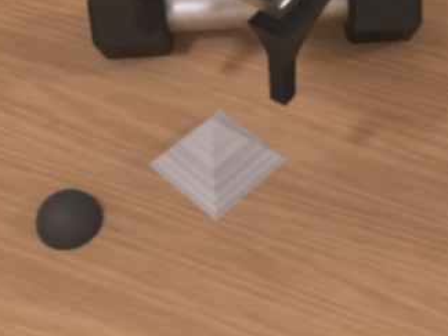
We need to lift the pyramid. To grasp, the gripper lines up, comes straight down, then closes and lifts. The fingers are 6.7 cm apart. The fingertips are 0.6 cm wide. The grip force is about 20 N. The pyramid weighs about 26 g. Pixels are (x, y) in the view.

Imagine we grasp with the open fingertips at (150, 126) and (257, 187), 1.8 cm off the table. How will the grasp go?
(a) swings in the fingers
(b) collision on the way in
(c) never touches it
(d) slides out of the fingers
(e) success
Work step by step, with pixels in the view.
Way in: clear.
The fingers overlap it by 0.7 cm from their tips.
They meet a corner or a slope.
That's too steep for friction to hold.
Answer: d
